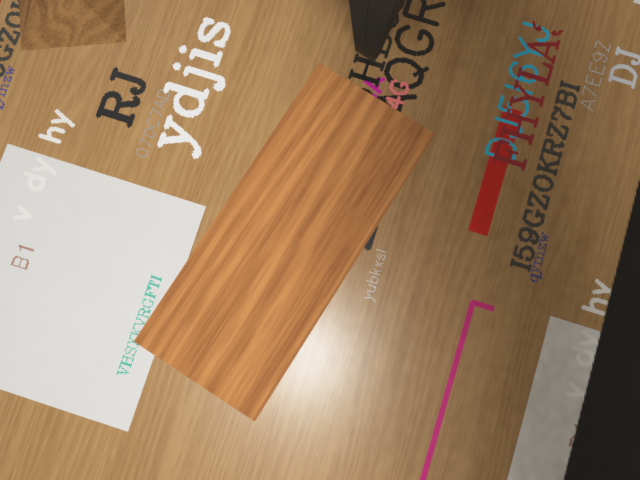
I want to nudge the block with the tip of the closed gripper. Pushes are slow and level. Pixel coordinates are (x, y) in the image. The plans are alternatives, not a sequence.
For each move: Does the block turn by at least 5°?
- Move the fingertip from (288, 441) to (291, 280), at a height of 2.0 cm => Yes
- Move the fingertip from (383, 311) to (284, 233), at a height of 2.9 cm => No
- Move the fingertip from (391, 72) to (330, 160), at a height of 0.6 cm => No
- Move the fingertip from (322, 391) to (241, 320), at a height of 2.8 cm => Yes
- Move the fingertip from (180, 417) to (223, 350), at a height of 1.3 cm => No
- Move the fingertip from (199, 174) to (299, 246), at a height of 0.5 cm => No
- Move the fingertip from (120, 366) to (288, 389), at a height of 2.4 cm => Yes
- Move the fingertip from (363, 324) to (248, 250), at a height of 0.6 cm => Yes
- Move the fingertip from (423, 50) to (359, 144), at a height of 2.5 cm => No
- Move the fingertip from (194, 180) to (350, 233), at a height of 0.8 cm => Yes
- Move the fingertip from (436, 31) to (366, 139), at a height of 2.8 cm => No
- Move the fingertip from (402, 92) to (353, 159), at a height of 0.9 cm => No
